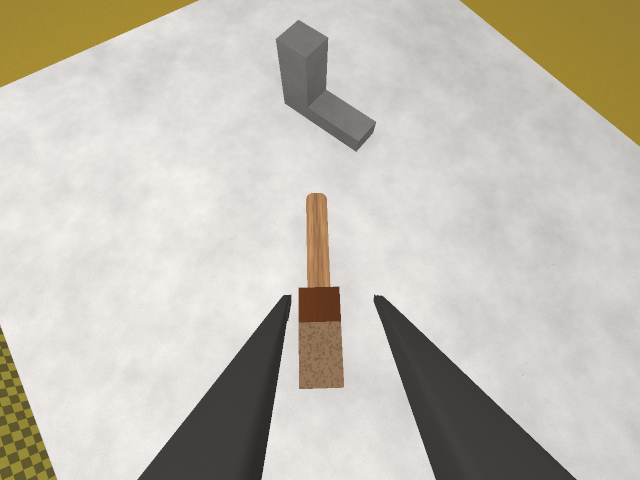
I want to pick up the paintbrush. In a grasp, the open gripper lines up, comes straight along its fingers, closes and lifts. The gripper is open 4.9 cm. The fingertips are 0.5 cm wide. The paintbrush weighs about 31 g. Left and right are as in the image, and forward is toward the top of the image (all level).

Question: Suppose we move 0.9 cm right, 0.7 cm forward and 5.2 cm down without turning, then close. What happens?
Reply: A finger hits the paintbrush on the way in.
